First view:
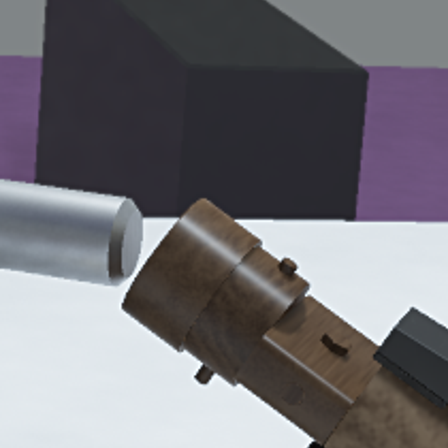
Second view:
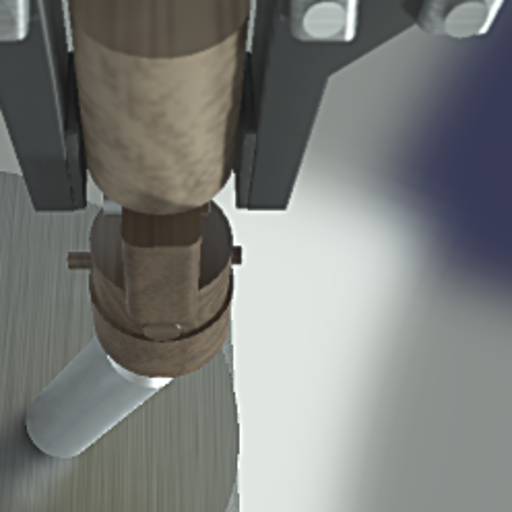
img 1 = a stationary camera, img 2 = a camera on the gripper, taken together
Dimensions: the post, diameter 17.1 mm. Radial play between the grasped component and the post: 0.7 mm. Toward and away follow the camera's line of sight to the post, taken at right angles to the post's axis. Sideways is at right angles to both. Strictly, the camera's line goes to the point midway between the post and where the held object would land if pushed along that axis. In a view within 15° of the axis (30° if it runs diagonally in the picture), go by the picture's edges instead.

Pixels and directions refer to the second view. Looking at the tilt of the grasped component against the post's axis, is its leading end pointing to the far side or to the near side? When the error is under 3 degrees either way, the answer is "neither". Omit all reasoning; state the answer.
Far side

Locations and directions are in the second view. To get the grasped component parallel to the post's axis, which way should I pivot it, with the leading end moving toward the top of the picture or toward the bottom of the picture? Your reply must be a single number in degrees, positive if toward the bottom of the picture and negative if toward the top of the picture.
-23

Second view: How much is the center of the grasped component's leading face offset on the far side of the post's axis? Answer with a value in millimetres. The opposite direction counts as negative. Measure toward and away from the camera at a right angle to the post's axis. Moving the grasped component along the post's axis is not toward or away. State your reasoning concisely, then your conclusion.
The second view: leading end at [161, 319], post at [147, 343]
The first view: leading end at [162, 253], post at [132, 244]
Let g be the gap along the axis, d the offset away from the second view's camera, and s the offset downward in the second view
s ≈ -1.6 mm
In the second view it looks 5.3 mm out along the axis: 0.62 g + 0.78 d + 0.01 s = 5.3
In the first view it looks 5.9 mm out along the axis: 0.96 g - 0.26 d + 0.11 s = 5.9
Solving: g = 6.7 mm, d = 1.5 mm
=> +1.5
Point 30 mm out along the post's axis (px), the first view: [285, 267]
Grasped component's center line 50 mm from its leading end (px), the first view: [378, 415]
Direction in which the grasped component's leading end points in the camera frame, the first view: [-0.79, -0.58, 0.19]
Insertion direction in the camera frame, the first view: [-0.94, -0.13, 0.31]
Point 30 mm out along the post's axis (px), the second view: [227, 270]
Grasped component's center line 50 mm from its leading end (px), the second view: [160, 132]
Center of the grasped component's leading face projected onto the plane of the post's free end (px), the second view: [146, 334]
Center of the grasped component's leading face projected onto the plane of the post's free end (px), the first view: [128, 248]

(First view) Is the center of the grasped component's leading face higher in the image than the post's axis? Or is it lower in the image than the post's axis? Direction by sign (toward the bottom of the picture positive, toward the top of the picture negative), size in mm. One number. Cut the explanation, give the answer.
+0.9
